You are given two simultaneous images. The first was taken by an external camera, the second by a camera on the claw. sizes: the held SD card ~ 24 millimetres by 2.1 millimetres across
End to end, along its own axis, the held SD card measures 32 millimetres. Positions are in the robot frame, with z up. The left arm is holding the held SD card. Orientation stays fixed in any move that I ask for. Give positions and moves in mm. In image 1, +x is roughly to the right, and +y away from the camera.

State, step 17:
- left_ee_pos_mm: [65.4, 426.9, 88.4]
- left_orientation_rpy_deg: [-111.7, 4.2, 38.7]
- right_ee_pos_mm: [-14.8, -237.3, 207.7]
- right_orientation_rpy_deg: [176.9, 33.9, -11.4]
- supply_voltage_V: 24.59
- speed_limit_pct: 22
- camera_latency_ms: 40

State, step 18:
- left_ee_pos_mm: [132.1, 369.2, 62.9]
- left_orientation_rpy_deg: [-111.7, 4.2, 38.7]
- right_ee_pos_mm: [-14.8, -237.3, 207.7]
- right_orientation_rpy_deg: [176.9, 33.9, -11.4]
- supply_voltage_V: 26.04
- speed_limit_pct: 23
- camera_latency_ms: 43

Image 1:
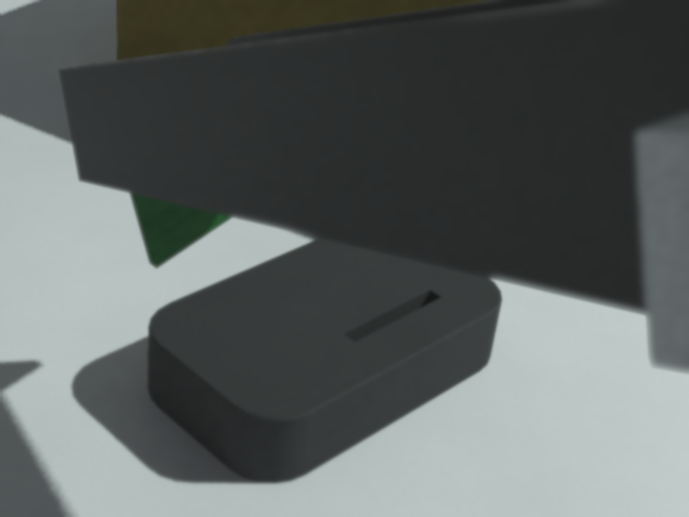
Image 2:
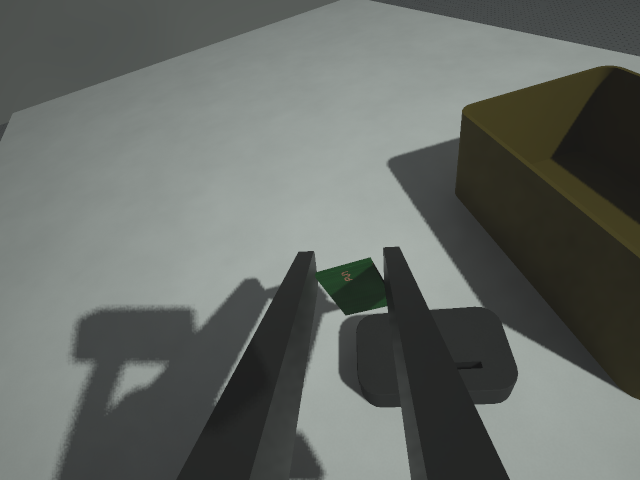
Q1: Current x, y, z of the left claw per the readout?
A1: [132.1, 369.2, 62.9]
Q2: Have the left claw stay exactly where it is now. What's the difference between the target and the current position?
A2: [0.0, 0.0, 0.0]
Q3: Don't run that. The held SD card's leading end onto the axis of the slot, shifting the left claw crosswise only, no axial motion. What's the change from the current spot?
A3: [37.7, 6.4, 0.0]
